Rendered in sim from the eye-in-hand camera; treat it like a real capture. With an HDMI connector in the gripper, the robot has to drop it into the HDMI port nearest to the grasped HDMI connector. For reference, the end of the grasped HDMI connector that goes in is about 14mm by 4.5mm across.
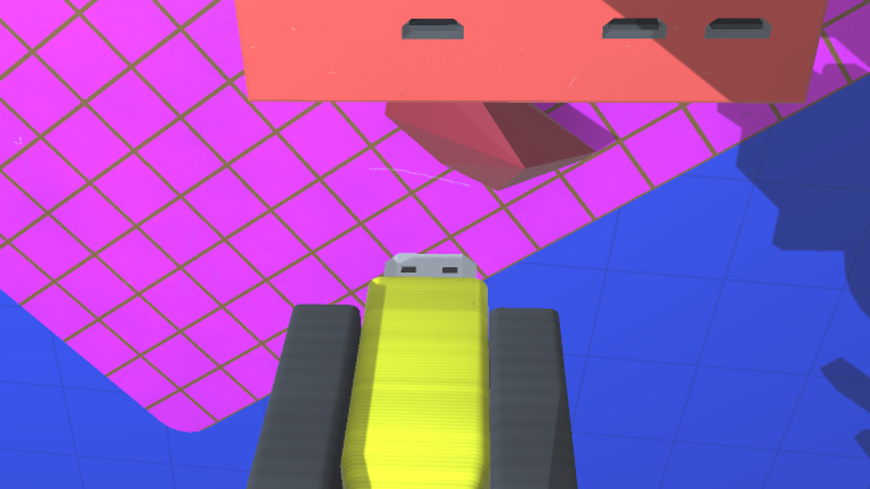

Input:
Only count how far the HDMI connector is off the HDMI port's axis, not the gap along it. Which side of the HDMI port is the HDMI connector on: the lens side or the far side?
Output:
the far side
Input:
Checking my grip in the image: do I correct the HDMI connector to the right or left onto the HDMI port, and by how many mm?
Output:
Left, 3.6 mm
